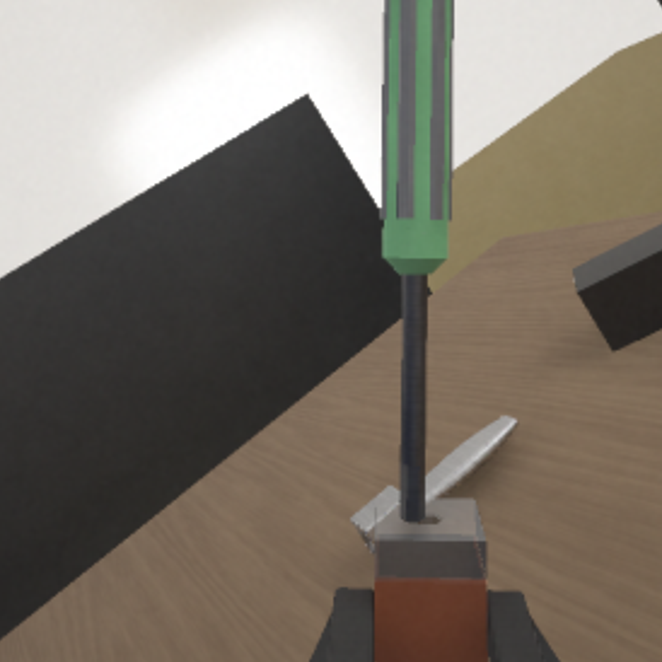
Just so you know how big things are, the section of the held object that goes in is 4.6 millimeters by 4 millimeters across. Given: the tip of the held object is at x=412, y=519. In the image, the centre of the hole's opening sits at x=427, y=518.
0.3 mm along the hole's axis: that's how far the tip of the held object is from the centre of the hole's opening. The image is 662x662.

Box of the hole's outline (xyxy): [413, 513, 440, 523]
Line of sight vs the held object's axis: 72.5°
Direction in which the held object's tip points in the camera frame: [-0.02, 1.00, -0.09]
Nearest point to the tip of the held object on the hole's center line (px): x=427, y=516
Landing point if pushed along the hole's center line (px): x=412, y=521
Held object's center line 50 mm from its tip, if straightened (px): x=409, y=243
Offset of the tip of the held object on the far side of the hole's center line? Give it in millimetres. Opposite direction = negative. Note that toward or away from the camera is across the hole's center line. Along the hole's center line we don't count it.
-1.4
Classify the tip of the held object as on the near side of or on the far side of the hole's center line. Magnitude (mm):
Near side, 1.4 mm
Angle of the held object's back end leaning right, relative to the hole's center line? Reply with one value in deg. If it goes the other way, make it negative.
+1.3
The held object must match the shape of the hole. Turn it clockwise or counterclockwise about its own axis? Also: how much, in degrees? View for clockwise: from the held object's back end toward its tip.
Hard to tell from this view: probably between 34.0° clockwise and 10.0° counterclockwise. I'd look again from closer, or from another side.
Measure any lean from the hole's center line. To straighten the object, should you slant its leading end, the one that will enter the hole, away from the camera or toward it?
away
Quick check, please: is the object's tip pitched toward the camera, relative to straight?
Yes
